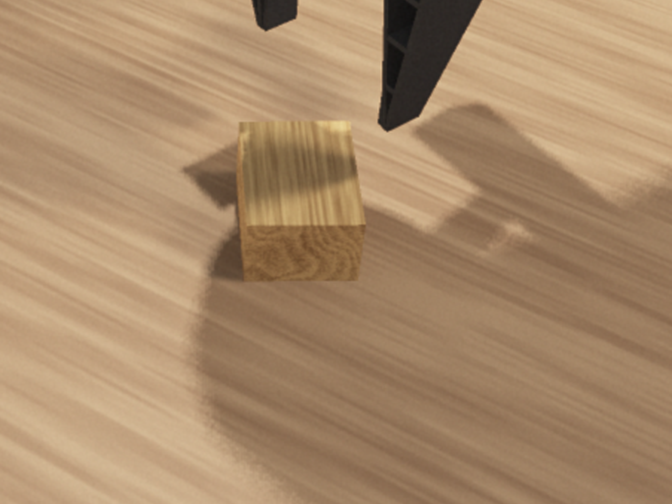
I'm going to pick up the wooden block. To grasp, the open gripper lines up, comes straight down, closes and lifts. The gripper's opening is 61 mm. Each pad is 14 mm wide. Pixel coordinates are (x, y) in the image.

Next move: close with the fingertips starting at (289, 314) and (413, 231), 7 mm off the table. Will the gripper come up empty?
Yes
